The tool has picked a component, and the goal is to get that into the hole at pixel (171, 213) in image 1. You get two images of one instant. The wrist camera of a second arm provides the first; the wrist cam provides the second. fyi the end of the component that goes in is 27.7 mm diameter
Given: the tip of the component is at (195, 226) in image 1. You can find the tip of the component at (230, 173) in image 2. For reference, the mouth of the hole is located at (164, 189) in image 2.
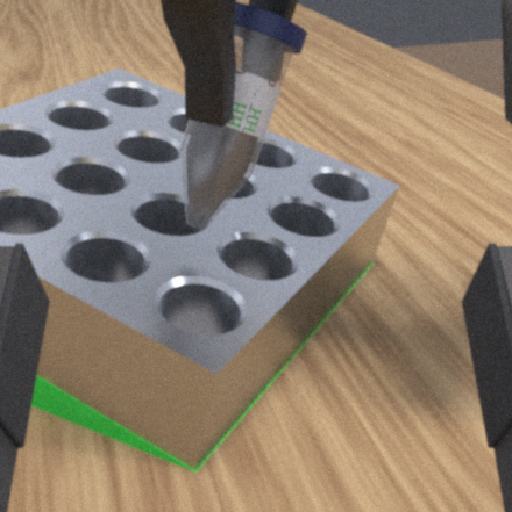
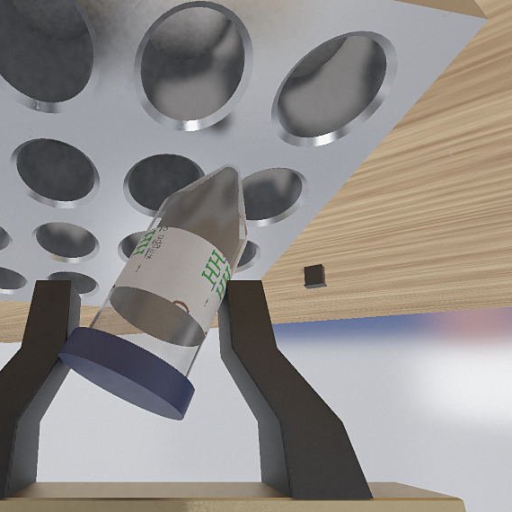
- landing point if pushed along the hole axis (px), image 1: (191, 252)
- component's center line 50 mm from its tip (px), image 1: (237, 95)
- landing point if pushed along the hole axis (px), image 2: (227, 147)
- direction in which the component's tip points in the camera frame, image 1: [-0.32, 0.93, 0.20]
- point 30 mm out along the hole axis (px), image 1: (180, 147)
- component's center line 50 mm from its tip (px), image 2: (167, 296)
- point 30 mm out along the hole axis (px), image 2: (166, 253)

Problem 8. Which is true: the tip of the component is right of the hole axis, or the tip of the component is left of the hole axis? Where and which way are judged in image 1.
right

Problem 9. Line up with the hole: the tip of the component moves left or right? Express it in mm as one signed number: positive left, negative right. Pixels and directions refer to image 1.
10

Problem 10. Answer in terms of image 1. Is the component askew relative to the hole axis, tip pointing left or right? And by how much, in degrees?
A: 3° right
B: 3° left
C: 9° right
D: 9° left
D

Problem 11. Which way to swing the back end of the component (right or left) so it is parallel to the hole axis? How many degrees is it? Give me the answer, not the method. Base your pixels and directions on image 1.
left, 9°

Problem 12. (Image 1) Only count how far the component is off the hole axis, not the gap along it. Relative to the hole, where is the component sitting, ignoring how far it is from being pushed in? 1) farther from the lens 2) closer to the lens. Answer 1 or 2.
2

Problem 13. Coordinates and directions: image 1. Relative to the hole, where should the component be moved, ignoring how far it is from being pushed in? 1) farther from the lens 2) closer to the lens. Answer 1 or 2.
1

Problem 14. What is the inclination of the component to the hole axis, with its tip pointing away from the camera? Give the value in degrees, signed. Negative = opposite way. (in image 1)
-24

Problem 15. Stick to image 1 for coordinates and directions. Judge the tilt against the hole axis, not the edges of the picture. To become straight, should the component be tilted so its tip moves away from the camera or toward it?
It should be tilted so its tip moves away from the camera.
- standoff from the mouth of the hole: 12 mm
